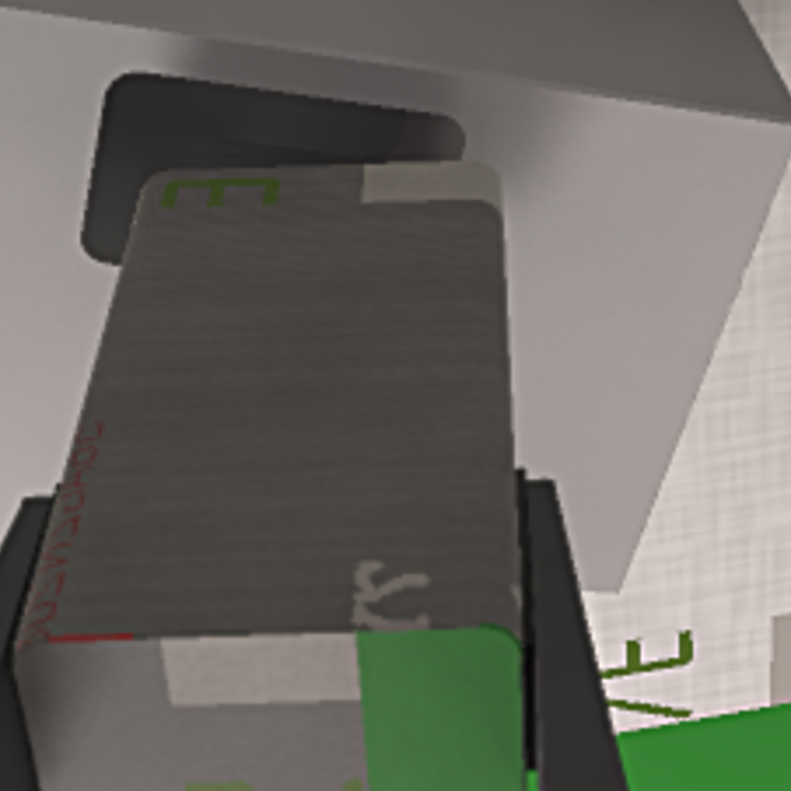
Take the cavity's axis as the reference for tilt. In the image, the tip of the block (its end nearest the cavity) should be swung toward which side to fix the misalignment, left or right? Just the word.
left

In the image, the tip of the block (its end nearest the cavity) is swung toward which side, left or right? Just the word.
right

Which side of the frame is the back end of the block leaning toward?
Left

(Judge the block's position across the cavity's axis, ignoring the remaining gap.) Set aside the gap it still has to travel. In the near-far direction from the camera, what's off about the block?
It's too far from the camera.

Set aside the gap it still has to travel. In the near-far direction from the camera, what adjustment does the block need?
Move it nearer the camera.

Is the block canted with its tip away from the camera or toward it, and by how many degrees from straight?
Tip away from the camera, 1.7°

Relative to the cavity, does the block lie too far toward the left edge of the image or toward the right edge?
It lies too far toward the right edge.

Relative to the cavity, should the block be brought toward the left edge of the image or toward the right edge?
It should be brought toward the left edge.

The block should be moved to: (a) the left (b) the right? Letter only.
a

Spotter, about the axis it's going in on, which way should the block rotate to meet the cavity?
Clockwise
